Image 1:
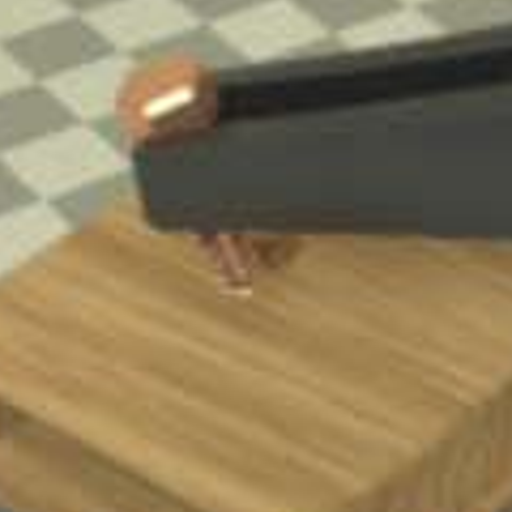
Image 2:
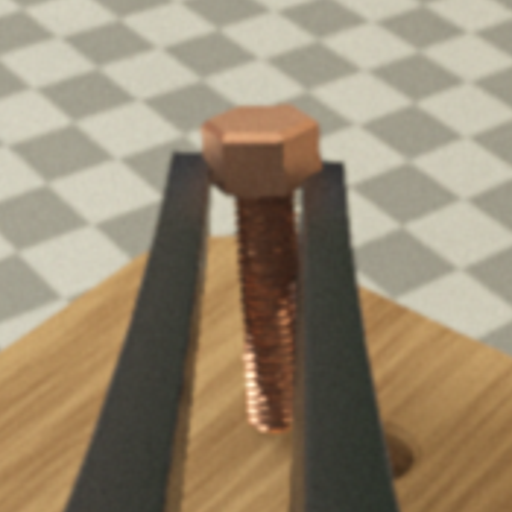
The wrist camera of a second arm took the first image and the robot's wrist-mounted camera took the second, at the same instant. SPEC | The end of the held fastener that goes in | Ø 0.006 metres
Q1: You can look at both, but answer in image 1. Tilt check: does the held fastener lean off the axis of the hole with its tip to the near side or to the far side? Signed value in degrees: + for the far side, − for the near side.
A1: +5

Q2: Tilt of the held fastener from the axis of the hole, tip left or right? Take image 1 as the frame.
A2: right

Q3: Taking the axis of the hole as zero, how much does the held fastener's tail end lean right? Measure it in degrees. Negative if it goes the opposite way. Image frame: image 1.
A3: -15

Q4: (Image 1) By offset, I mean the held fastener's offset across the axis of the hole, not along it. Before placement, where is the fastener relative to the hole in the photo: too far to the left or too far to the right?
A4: It's too far to the left.

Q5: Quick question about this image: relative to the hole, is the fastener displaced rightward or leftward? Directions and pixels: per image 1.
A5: It's displaced leftward.

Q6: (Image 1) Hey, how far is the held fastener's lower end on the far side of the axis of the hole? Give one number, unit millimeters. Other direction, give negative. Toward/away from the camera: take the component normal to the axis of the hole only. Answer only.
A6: -9.3

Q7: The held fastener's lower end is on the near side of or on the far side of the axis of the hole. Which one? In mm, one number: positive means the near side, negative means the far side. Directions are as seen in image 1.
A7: +9.3

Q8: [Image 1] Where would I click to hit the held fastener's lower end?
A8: (243, 280)

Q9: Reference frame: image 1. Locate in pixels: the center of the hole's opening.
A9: (267, 247)

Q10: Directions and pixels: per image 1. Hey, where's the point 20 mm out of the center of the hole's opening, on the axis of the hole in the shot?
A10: (259, 104)

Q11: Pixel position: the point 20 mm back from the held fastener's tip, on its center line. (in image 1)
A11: (187, 151)

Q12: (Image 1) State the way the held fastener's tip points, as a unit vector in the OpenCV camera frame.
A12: [0.25, 0.76, 0.60]

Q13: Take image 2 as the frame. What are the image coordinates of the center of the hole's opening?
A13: (377, 450)

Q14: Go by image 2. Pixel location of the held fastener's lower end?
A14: (278, 418)

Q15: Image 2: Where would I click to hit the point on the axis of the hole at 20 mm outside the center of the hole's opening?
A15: (400, 287)

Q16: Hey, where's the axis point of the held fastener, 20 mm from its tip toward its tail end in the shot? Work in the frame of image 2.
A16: (266, 226)

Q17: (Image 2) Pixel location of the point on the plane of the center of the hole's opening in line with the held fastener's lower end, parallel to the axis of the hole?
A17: (277, 434)

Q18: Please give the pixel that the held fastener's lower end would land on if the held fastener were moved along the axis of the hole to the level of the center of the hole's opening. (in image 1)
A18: (244, 295)
